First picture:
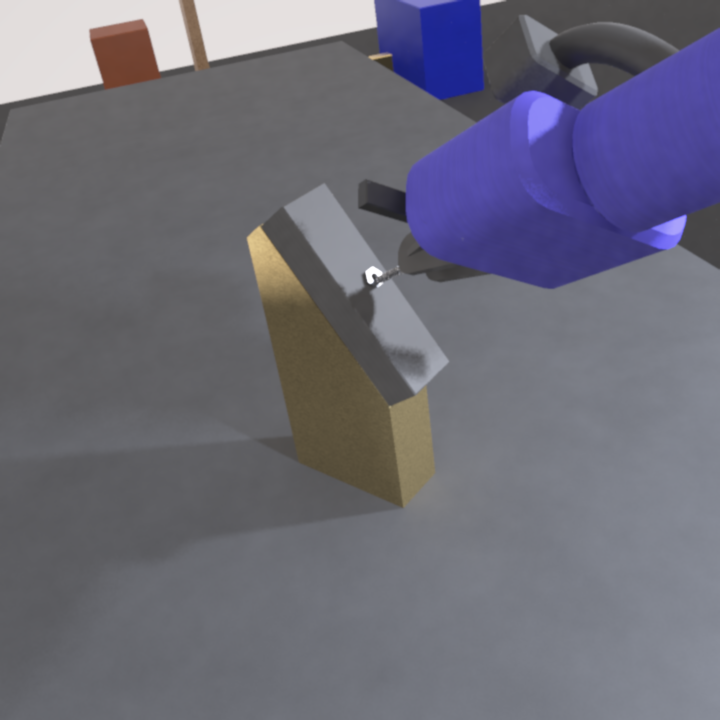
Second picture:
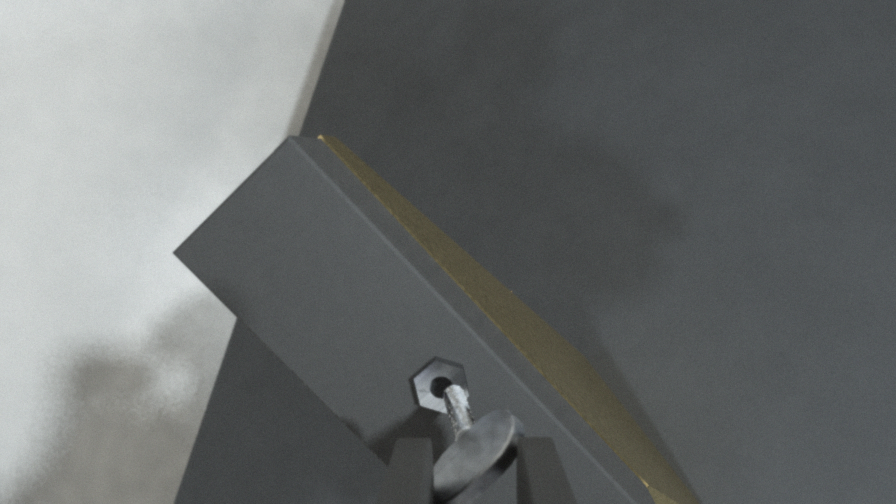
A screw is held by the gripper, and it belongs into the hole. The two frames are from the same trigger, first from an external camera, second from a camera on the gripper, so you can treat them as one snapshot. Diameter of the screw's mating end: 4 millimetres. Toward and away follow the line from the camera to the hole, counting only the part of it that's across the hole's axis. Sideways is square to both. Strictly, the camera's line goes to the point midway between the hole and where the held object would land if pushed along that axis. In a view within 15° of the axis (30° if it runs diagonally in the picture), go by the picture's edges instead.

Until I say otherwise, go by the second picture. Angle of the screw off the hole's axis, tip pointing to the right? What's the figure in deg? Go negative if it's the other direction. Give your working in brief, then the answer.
Tip at [453, 394]
20 mm back along its center line: [471, 451]
If it were straight, that would be at [450, 453]
The difference has a component of 21.4 px to the right
At about 6.81 px/mm, that's 21.4 / 6.81 = 3.1 mm
Its tail end leans asin(3.1 / 20) = 9° that way, so its tip points to the left
So: -9

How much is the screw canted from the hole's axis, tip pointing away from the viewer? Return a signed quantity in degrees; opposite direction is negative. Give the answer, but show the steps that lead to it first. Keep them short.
Tip at [453, 394]
20 mm back along its center line: [471, 451]
If it were straight, that would be at [450, 453]
The difference has a component of 3.0 px toward the viewer
At about 6.26 px/mm, that's 3.0 / 6.26 = 0.5 mm
Its tail end leans asin(0.5 / 20) = 1° that way, so its tip points away from the viewer
So: 1

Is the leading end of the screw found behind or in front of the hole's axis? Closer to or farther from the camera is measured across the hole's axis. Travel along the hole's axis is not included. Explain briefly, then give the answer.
The second picture: tip at [453, 394], hole at [441, 387]
The first picture: tip at [379, 279], hole at [374, 277]
Let g be the gap along the axis, d the offset away from the second picture's camera, and s the offset to the right in the second picture
s ≈ 2.3 mm
In the second picture it looks 1.0 mm out along the axis: 0.41 g + 0.91 d - 0.03 s = 1.0
In the first picture it looks 1.0 mm out along the axis: 0.68 g - 0.52 d + 0.52 s = 1.0
Solving: g = 0.5 mm, d = 1.0 mm
So: Behind
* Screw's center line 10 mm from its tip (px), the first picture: [393, 272]
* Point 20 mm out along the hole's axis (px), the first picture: [399, 260]
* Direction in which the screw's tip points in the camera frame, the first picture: [-0.68, 0.27, 0.68]
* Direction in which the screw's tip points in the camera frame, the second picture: [-0.12, -0.16, 0.98]
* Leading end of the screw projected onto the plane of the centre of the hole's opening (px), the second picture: [453, 393]
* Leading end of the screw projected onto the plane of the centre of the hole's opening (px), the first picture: [378, 280]
